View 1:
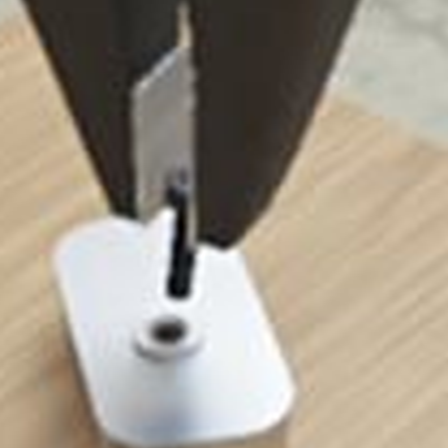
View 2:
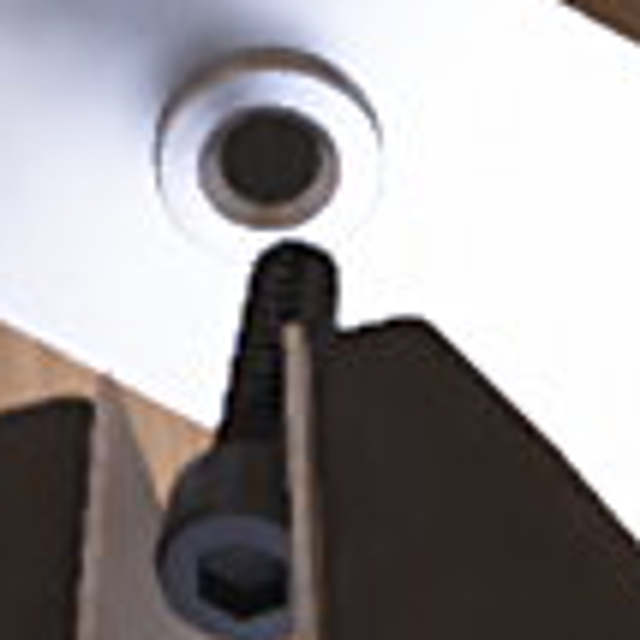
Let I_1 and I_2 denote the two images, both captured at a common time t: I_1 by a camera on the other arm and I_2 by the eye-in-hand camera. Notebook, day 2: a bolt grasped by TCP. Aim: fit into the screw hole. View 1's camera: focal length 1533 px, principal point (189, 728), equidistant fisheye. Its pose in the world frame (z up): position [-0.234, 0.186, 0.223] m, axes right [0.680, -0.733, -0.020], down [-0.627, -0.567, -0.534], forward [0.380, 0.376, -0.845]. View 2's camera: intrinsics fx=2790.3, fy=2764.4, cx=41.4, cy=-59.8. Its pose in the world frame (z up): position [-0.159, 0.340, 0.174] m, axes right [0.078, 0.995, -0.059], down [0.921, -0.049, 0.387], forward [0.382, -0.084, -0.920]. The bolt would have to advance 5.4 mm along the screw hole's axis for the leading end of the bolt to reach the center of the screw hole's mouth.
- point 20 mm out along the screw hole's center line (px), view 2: (275, 340)
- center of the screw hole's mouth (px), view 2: (269, 170)

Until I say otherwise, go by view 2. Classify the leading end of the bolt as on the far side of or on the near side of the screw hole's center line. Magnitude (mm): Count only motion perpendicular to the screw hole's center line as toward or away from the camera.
4 mm to the far side

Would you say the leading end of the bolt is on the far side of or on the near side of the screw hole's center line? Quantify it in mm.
4 mm to the far side
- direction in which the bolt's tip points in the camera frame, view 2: [0.17, -0.42, 0.89]
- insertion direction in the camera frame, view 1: [0.02, 0.53, 0.84]
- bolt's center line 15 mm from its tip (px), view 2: (271, 420)
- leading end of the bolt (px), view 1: (178, 293)
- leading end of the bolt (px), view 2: (296, 276)
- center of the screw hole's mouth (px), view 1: (168, 328)

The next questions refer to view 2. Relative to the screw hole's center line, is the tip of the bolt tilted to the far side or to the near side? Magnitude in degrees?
2° to the near side

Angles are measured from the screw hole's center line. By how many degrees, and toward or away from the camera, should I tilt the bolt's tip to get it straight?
2 degrees, away from the camera.
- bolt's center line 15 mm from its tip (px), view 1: (185, 235)
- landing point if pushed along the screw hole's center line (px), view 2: (294, 232)

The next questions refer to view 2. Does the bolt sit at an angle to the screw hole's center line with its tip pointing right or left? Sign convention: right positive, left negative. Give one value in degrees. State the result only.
7
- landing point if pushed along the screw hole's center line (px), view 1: (179, 314)
